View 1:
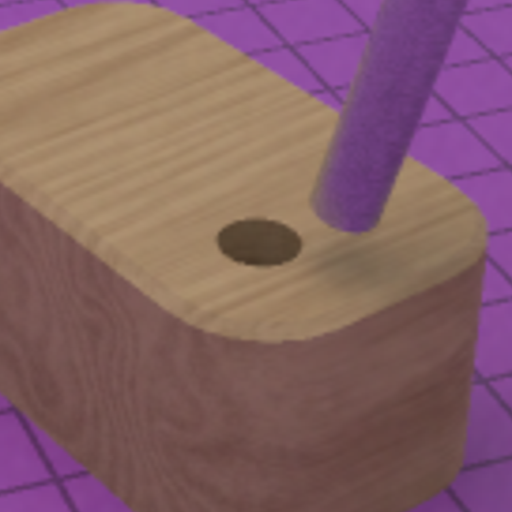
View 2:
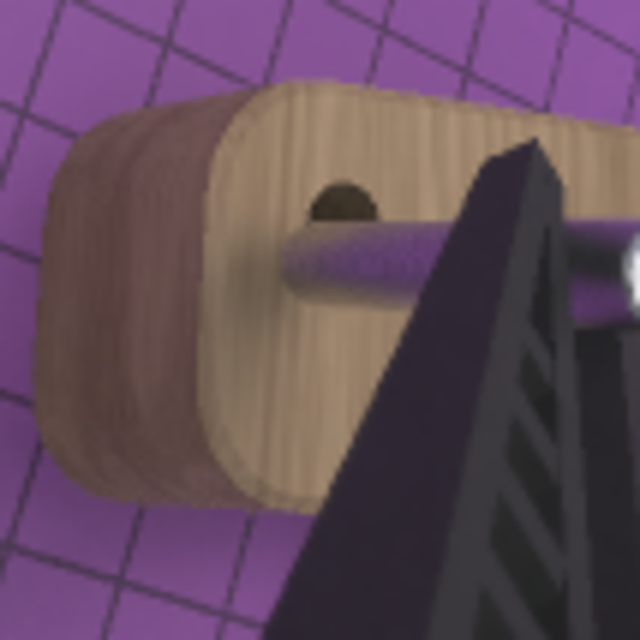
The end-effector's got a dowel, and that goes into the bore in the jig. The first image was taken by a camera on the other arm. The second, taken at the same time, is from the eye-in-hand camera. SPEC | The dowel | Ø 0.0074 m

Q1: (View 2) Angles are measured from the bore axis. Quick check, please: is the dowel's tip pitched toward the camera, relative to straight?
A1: No
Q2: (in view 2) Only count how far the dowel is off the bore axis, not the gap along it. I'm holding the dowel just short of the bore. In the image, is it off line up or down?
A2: down
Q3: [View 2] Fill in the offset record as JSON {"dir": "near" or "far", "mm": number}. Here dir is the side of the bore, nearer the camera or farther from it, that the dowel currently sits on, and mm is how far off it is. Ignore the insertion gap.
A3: {"dir": "near", "mm": 8}
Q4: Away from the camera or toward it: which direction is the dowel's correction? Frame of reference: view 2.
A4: Away from the camera.
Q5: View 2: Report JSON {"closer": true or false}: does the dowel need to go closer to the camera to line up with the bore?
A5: {"closer": false}
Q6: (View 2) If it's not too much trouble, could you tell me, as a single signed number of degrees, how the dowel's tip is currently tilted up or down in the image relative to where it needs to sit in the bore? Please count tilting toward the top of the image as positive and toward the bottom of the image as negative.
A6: +2°
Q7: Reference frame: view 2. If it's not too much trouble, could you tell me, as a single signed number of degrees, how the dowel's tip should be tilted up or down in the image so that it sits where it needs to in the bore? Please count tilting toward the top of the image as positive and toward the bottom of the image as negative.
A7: -2°
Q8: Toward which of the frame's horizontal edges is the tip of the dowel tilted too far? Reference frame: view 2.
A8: Toward the top edge
